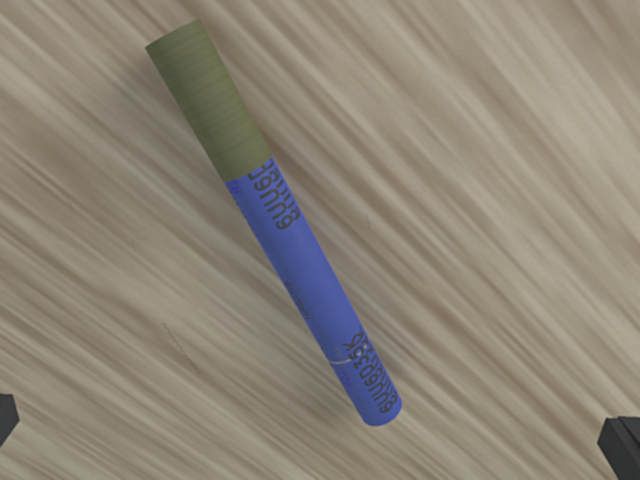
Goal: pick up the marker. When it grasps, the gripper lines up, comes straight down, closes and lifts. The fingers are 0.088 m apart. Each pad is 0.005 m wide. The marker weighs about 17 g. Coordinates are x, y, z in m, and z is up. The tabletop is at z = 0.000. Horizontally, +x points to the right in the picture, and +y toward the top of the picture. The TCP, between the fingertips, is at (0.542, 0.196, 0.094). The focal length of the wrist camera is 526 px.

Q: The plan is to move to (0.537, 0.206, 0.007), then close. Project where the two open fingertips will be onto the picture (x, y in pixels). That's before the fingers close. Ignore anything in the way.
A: (148, 168) and (450, 181)

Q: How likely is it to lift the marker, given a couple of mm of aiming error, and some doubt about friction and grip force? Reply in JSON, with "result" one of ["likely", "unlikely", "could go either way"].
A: {"result": "could go either way"}

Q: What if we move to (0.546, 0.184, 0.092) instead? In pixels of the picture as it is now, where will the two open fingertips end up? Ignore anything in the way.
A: (63, 458) and (601, 479)

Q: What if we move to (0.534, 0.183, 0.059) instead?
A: (77, 341) and (475, 356)

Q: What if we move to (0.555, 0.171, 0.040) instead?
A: (196, 335) and (529, 348)

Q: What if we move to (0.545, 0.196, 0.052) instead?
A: (130, 273) and (526, 289)
